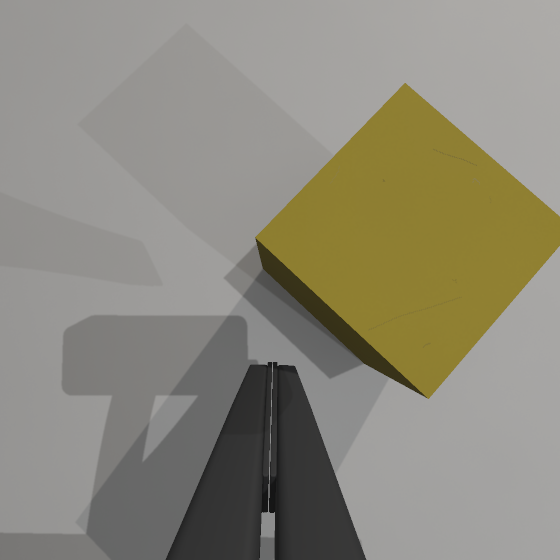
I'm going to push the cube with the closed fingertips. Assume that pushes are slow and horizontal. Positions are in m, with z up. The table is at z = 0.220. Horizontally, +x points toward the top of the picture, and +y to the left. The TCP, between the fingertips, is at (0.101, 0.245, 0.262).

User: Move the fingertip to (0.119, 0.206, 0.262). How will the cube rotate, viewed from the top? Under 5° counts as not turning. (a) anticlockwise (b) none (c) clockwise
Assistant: a

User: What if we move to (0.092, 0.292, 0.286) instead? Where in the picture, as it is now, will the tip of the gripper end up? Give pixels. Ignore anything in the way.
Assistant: (50, 445)

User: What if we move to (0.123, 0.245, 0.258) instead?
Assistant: (272, 302)
